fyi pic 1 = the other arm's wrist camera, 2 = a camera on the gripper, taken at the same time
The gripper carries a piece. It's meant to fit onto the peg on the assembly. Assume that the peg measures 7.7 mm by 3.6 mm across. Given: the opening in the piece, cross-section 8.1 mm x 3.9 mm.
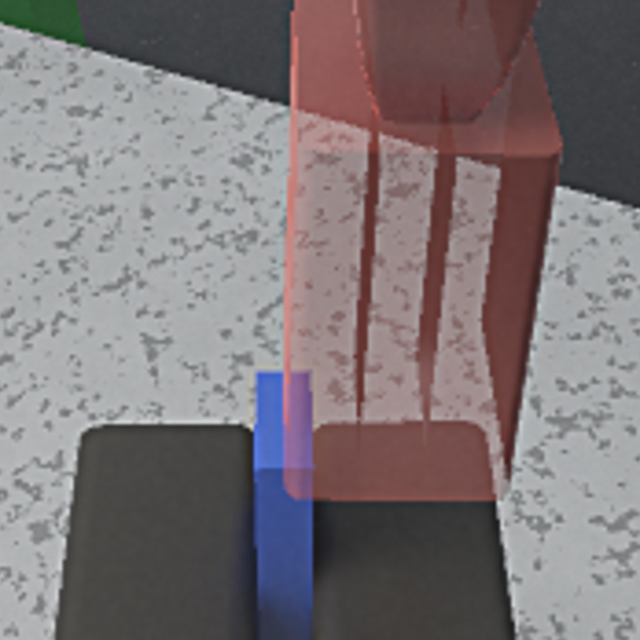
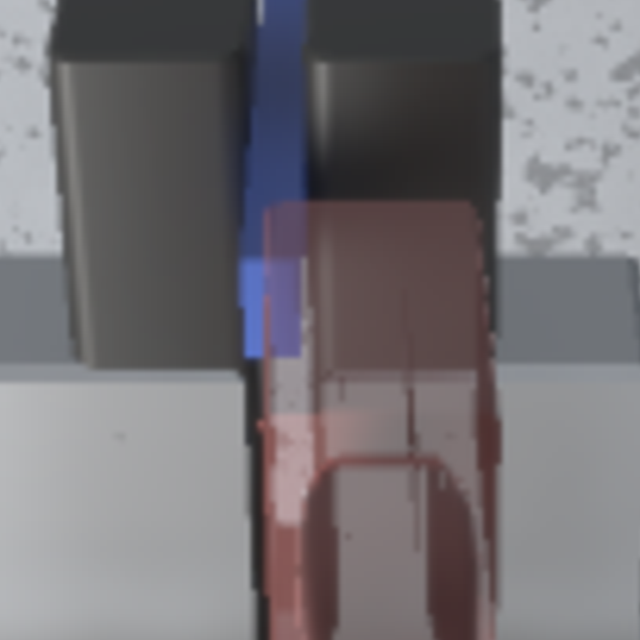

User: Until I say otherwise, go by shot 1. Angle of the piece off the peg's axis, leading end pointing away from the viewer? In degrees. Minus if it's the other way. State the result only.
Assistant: -7

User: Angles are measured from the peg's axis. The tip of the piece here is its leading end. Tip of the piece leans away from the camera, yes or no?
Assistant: No

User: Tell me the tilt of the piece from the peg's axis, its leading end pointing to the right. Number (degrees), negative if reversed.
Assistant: -1

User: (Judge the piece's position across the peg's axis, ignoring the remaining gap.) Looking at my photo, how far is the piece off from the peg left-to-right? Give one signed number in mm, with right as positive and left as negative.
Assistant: +6.4 mm

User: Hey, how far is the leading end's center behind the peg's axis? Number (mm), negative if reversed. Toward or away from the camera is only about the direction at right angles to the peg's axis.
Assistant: 0.5
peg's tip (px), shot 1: (283, 418)
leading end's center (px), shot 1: (388, 401)
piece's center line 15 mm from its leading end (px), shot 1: (406, 205)
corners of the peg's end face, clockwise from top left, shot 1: (255, 371), (311, 371), (313, 468), (254, 469)
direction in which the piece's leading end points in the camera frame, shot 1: [-0.04, 0.81, 0.59]
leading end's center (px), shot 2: (373, 319)
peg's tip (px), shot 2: (271, 309)
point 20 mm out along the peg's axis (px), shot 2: (258, 519)
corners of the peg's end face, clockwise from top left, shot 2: (240, 259), (297, 259), (301, 357), (245, 357)
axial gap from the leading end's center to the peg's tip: 1.3 mm
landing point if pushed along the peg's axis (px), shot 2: (373, 307)
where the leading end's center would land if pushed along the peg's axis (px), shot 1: (387, 415)

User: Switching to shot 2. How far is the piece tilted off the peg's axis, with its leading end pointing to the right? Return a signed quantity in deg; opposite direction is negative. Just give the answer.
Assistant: -1

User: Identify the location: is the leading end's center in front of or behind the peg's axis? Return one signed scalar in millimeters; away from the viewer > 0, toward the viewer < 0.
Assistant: -0.5
